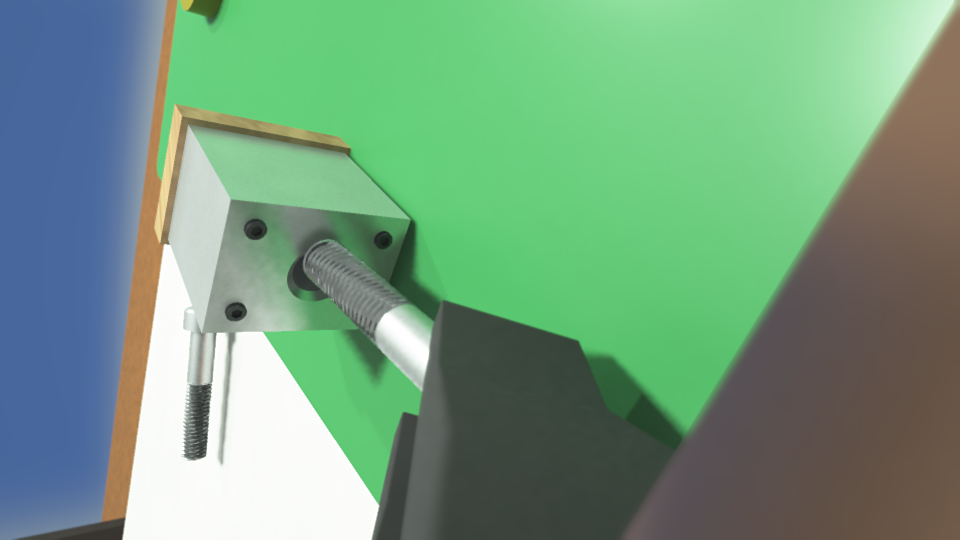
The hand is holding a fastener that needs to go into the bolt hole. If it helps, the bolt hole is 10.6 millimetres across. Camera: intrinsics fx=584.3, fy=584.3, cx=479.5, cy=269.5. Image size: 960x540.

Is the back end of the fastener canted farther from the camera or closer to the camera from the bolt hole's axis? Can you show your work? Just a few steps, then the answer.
Tip at (324, 259)
30 mm back along its center line: (395, 325)
If it were straight, that would be at (383, 344)
The difference has a component of 7.5 px closer to the camera
At about 3.89 px/mm, that's 7.5 / 3.89 = 1.9 mm
Its back end leans asin(1.9 / 30) = 4° that way, so its tip points farther from the camera
=> closer

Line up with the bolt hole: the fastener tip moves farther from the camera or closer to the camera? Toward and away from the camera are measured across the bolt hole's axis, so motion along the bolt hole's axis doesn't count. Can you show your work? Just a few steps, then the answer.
Tip at (324, 259), bolt hole at (319, 274)
Gap along the axis ≈ 0.8 mm
Pushed straight in, it lands at (322, 257)
Its miss has a component of 12.1 px closer to the camera
Scale that way ≈ 3.75 px/mm
Offset = 12.1 / 3.75 = 3.2 mm
=> farther

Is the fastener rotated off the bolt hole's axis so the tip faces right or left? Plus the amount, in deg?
left, 7 degrees
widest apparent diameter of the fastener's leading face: 46 px
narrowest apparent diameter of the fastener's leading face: 38 px
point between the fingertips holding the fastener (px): (482, 390)
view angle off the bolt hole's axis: 38 degrees
